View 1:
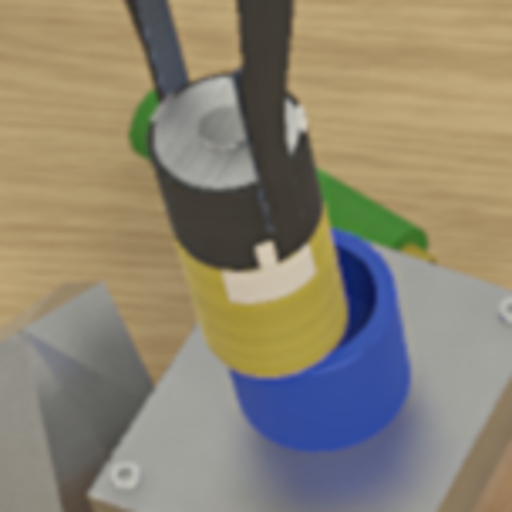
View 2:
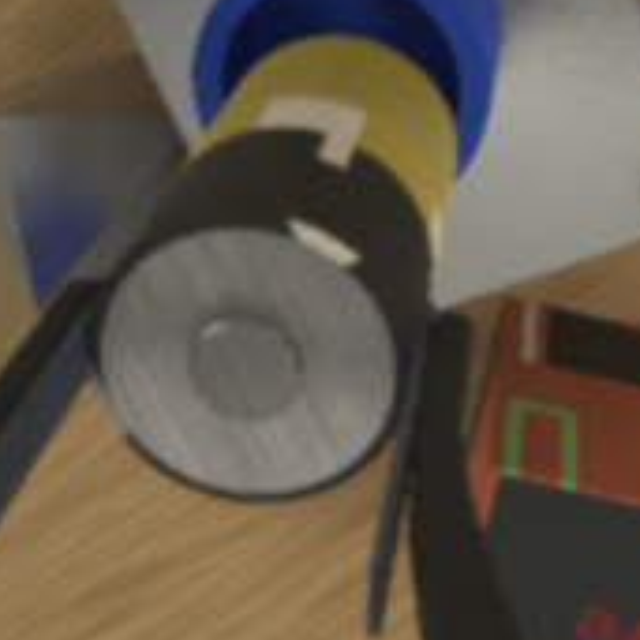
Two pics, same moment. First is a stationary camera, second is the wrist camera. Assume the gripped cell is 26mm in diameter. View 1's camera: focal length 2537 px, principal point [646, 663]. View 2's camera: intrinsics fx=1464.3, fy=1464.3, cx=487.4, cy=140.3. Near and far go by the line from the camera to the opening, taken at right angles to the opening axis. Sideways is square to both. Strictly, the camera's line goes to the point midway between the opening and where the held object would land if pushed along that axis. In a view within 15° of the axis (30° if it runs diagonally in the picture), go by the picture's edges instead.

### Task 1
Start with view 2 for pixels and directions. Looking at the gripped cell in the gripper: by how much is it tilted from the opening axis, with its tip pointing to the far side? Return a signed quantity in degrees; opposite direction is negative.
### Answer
0
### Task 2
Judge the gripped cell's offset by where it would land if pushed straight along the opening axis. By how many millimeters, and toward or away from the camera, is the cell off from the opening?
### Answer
6.3 mm away from the camera.
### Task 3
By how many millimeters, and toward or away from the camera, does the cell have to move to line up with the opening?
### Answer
6.3 mm toward the camera.
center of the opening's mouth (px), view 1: [304, 298]
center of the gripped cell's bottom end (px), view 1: [274, 319]
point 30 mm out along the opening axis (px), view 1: [278, 189]
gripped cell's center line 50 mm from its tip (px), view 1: [226, 131]
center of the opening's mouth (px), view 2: [340, 88]
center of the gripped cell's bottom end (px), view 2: [340, 147]
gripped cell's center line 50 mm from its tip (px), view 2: [247, 365]
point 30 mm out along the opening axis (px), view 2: [292, 190]
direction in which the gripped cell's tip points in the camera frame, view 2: [0.05, -0.34, 0.94]
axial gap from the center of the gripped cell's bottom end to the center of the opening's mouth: 0.0002 m
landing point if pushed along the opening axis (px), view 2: [340, 147]
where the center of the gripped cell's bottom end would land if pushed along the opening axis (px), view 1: [274, 319]
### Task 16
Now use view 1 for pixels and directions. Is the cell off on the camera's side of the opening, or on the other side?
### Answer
the camera's side
